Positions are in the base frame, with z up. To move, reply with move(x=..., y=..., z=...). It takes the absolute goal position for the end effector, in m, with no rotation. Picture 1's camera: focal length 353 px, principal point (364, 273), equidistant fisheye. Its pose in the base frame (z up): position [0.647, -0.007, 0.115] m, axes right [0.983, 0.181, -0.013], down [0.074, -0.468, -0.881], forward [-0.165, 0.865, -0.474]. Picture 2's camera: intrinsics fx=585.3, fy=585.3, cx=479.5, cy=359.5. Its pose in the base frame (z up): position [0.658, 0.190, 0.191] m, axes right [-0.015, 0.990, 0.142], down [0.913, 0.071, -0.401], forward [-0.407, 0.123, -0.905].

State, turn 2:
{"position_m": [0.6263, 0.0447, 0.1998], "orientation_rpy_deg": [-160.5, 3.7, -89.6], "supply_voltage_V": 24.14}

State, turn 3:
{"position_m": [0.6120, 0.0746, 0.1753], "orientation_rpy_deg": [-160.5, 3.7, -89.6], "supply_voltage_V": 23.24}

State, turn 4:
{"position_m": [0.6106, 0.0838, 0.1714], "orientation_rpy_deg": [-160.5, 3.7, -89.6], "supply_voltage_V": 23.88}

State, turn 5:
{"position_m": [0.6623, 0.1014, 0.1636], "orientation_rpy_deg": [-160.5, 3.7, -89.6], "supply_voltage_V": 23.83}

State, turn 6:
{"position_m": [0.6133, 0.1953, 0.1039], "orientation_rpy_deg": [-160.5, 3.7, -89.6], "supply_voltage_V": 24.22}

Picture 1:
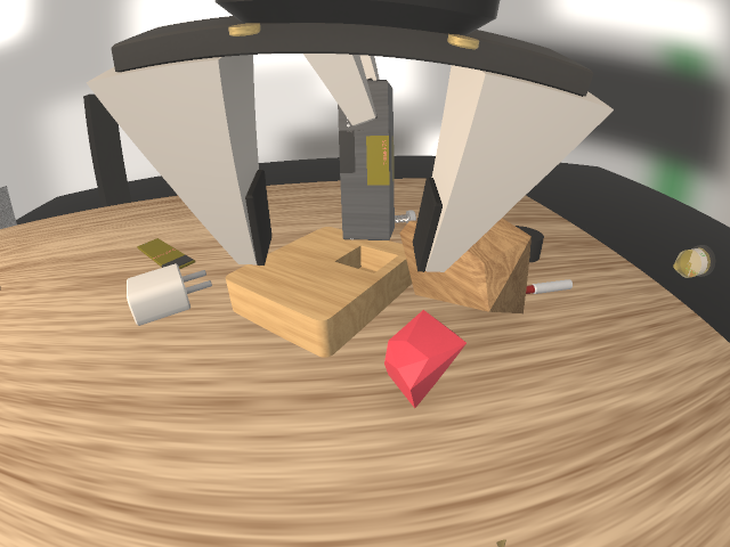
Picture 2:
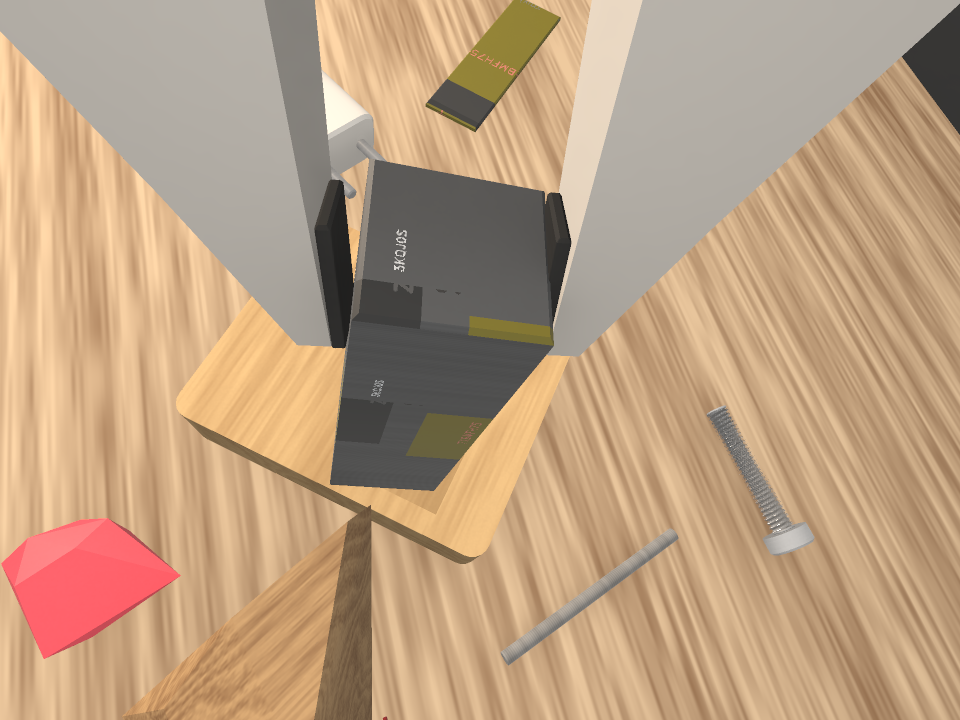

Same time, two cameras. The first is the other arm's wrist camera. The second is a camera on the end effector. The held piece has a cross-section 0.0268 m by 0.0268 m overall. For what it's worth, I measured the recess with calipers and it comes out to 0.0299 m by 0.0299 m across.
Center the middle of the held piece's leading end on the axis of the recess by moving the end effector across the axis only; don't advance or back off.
move(x=0.6098, y=0.2032, z=0.1039)

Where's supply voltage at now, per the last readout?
24.22 V
